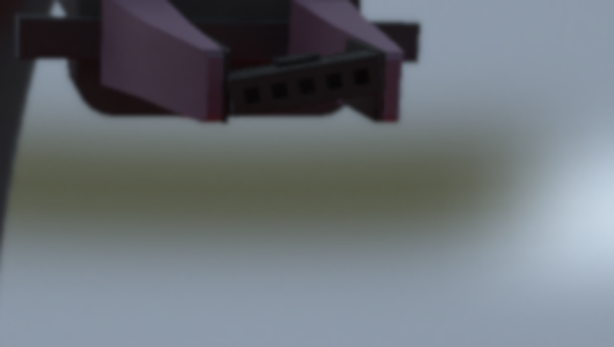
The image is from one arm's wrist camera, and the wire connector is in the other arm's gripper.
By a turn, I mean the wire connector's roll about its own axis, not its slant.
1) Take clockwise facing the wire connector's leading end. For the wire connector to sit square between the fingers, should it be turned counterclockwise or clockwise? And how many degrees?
Clockwise, 10.5°
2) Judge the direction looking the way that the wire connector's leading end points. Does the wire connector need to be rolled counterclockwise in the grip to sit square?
Yes
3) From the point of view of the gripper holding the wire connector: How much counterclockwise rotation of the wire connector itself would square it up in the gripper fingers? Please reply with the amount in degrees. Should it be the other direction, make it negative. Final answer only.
10.5
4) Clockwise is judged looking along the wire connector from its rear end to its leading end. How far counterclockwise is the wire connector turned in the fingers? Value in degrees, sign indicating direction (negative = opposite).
-10.5
